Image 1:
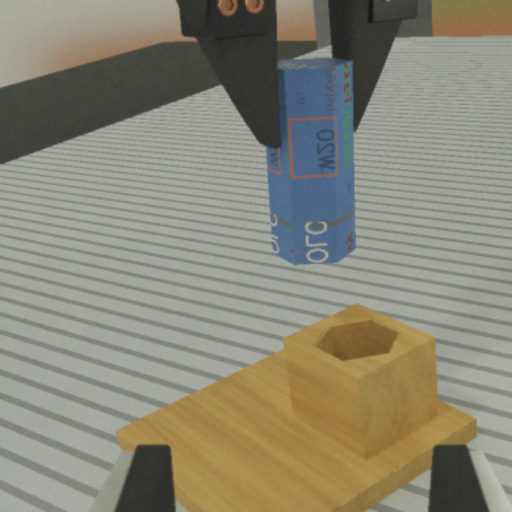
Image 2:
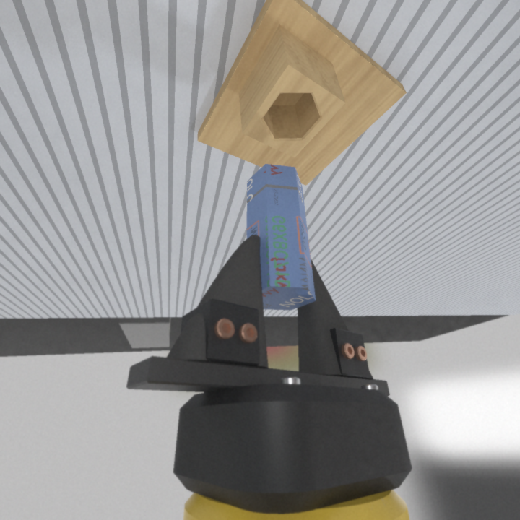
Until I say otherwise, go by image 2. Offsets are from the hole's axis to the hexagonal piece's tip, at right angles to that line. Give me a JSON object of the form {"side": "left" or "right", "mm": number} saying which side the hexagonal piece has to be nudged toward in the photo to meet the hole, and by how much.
{"side": "right", "mm": 13.2}
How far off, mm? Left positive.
13.2 mm
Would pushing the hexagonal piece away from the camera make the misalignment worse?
Yes
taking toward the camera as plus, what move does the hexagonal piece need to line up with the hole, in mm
+13.3 mm
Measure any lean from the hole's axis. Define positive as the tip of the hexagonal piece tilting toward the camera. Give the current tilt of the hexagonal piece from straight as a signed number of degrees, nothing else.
-3
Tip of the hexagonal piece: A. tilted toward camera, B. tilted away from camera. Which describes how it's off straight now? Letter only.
B
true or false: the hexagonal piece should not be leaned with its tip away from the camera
true
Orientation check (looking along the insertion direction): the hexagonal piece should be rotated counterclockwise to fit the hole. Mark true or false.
True
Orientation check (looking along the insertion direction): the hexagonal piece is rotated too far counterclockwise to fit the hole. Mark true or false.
False
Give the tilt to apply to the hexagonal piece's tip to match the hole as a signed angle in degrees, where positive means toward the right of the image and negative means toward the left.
-3°
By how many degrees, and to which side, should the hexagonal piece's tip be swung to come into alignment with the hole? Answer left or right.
3 degrees, left
